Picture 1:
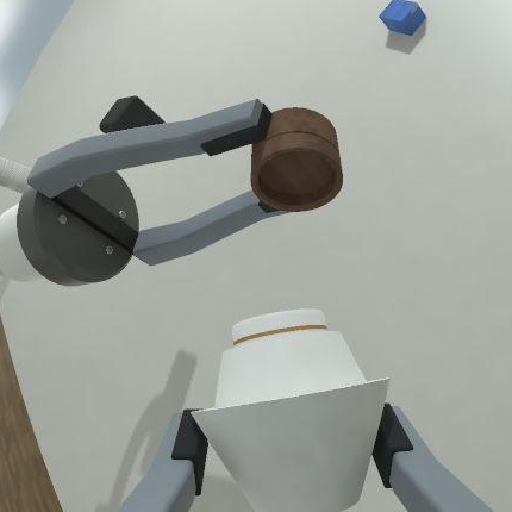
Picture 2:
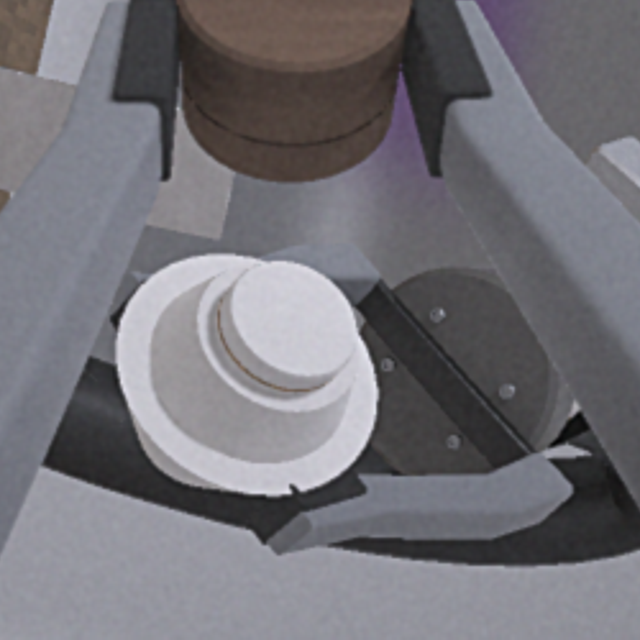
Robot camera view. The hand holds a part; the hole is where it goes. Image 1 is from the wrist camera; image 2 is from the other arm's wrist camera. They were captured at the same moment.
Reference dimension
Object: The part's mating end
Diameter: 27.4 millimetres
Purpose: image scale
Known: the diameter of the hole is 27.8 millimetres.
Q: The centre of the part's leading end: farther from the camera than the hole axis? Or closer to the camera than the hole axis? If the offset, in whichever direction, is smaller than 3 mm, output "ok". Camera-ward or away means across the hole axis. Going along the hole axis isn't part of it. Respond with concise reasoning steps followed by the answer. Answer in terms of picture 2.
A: Picture 2: tip at (295, 316), hole at (287, 100)
Picture 1: tip at (277, 319), hole at (297, 182)
Let g be the gap along the axis, d the offset away from picture 2's camera, and s the offset to the right in picture 2
s ≈ 4.2 mm
In picture 2 it looks 42.2 mm out along the axis: 0.68 g - 0.73 d + 0.01 s = 42.2
In picture 1 it looks -7.6 mm across the axis (right is positive): 0.84 d - 0.54 s = -7.6
Solving: g = 55.2 mm, d = -6.3 mm
Answer: closer
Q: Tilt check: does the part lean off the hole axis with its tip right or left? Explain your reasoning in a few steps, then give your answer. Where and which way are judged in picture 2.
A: Tip at (295, 316)
50 mm back along its center line: (206, 420)
If it were straight, that would be at (284, 421)
The difference has a component of 77.0 px left
At about 4.39 px/mm, that's 77.0 / 4.39 = 17.5 mm
Its tail end leans asin(17.5 / 50) = 20° that way, so its tip points right
Answer: right
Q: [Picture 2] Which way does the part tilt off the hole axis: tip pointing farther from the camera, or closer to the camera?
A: farther
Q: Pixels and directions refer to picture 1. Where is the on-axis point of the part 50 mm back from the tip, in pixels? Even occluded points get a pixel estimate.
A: (306, 488)
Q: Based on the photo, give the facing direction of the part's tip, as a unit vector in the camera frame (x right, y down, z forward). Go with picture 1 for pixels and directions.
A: [-0.17, -0.98, 0.11]
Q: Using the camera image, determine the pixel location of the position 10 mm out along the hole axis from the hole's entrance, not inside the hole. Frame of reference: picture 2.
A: (285, 141)
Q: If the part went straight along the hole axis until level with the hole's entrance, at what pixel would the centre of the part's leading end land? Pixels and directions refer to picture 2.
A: (312, 132)
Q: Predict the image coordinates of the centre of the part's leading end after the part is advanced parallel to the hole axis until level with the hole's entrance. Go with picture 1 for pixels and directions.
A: (275, 182)
